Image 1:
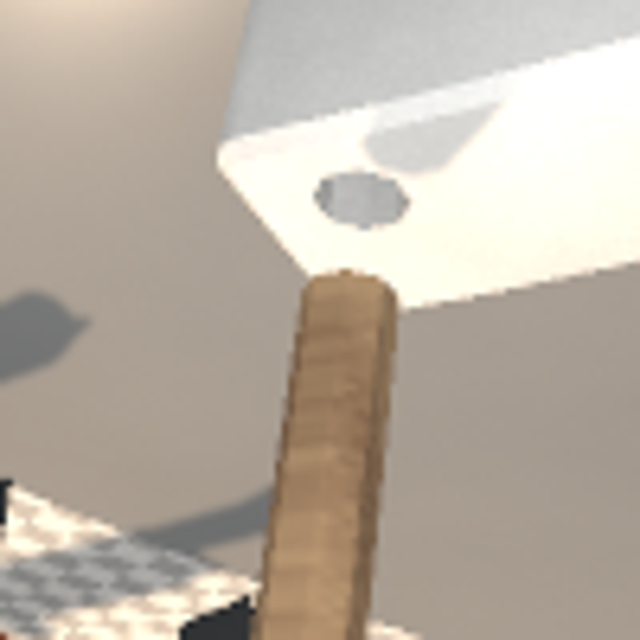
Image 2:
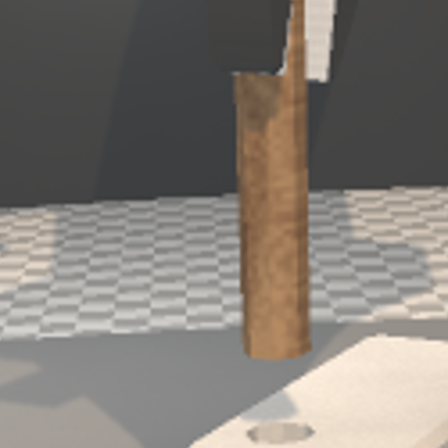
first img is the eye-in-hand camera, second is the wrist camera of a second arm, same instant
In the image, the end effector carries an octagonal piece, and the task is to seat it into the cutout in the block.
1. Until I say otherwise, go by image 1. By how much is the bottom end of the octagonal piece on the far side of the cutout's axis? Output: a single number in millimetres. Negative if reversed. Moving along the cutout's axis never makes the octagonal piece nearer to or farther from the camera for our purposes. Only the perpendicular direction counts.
-0.1
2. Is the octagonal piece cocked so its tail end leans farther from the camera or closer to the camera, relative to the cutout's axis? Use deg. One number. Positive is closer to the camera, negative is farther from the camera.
0
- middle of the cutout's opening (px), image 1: (361, 200)
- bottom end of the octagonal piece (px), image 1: (350, 296)
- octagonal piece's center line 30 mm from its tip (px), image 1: (315, 581)
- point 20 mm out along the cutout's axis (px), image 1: (340, 367)
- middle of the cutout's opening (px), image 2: (279, 433)
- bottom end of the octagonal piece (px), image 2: (277, 350)
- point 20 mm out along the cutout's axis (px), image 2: (274, 294)
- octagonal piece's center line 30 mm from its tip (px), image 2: (271, 136)
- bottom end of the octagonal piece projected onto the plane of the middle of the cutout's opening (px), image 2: (280, 432)
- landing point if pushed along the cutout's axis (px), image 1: (362, 200)
